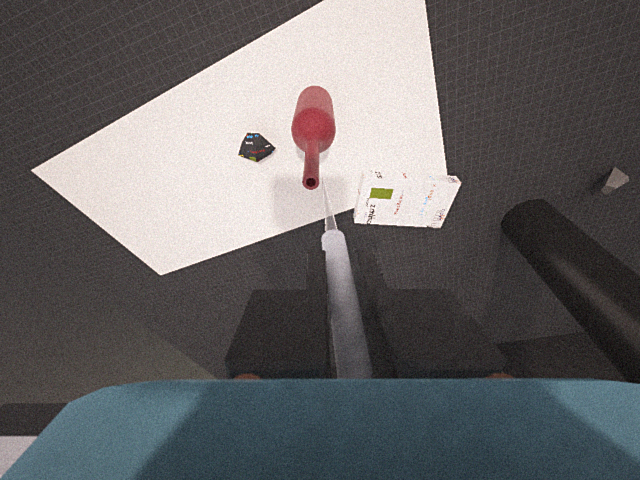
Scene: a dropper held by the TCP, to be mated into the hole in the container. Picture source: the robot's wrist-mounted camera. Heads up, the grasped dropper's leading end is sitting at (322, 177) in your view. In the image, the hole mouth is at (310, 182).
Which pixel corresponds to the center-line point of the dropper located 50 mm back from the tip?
(332, 234)

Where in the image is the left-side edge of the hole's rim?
(305, 182)

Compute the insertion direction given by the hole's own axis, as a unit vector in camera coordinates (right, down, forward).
[0.00, -0.65, 0.76]

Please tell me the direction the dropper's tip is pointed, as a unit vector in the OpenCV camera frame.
[-0.07, -0.66, 0.75]

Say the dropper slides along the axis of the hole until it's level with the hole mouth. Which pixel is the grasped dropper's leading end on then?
(322, 176)

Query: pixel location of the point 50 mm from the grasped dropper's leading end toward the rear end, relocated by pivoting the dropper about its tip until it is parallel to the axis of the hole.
(323, 233)

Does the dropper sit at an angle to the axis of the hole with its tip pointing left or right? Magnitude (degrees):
Left, 4°

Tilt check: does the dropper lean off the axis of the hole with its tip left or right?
Left

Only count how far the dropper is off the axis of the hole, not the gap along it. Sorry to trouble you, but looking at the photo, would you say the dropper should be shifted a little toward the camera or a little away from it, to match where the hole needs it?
away

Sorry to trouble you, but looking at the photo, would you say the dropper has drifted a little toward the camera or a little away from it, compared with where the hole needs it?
toward
